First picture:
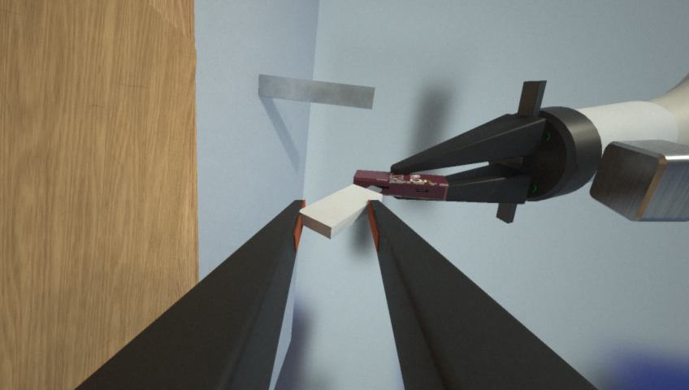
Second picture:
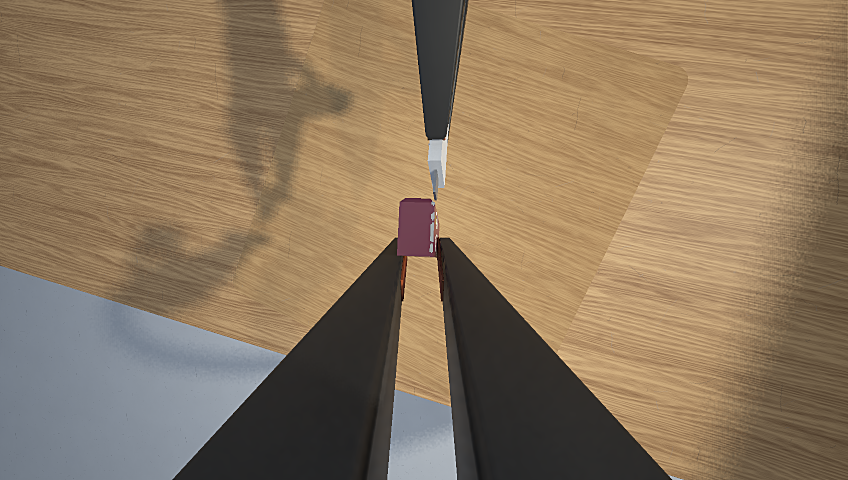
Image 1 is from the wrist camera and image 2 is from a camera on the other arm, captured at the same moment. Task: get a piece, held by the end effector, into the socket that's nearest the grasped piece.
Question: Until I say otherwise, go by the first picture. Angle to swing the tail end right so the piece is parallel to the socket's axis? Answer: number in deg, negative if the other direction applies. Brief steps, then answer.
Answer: Tip at (377, 187)
50 mm back along its center line: (313, 224)
If it were straight, that would be at (365, 238)
The difference has a component of 55.2 px left
At about 2.72 px/mm, that's 55.2 / 2.72 = 20.3 mm
Its tail end leans asin(20.3 / 50) = 24° that way, so its tip points right
Answer: 24
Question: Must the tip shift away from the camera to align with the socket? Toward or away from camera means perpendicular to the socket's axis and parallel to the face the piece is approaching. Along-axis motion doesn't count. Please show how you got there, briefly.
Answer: The first picture: tip at (377, 187), socket at (382, 187)
The second picture: tip at (434, 196), socket at (427, 215)
Let g be the gap along the axis, d the offset away from the first picture's camera, and s the offset to the right in the first picture
s ≈ -3.0 mm
In the first picture it looks 0.7 mm out along the axis: 0.36 g + 0.93 d + 0.03 s = 0.7
In the second picture it looks 7.4 mm out along the axis: 0.99 g - 0.03 d + 0.14 s = 7.4
Solving: g = 7.8 mm, d = -2.2 mm
Answer: Yes
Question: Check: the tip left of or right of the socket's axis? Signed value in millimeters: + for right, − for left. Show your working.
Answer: Tip at (377, 187), socket at (382, 187)
Gap along the axis ≈ 7.9 mm
Pushed straight in, it lands at (378, 182)
Its miss has a component of 5.4 px left
Scale that way ≈ 1.81 px/mm
Offset = 5.4 / 1.81 = 3.0 mm
Answer: -3.0
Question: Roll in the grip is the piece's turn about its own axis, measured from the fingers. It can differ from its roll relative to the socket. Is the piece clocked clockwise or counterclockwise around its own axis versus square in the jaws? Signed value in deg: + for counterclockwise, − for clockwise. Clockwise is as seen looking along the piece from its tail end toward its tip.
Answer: -6
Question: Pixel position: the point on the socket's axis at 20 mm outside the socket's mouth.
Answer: (380, 201)
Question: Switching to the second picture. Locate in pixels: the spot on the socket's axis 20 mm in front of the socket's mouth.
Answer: (429, 163)
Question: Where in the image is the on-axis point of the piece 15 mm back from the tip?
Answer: (437, 166)
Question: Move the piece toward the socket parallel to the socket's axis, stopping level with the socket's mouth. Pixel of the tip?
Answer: (434, 216)
